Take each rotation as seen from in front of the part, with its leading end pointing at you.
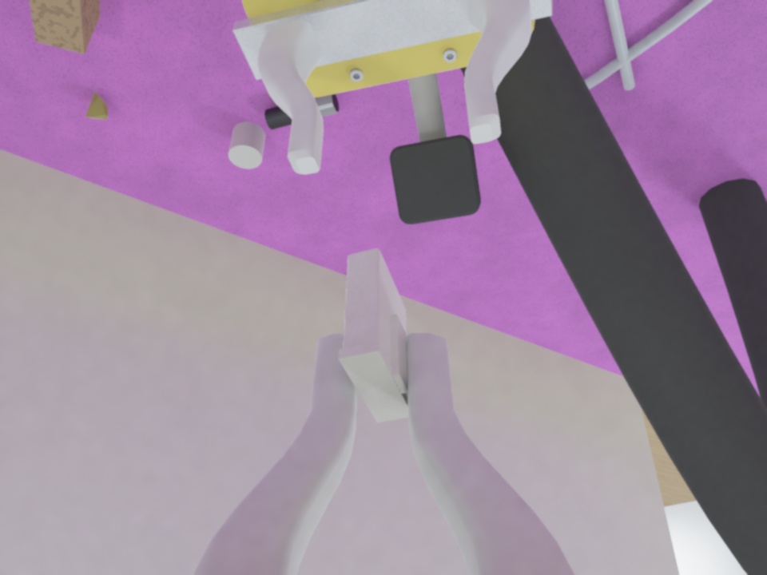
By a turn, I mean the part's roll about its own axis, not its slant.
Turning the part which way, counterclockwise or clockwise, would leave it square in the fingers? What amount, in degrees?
counterclockwise, 18 degrees
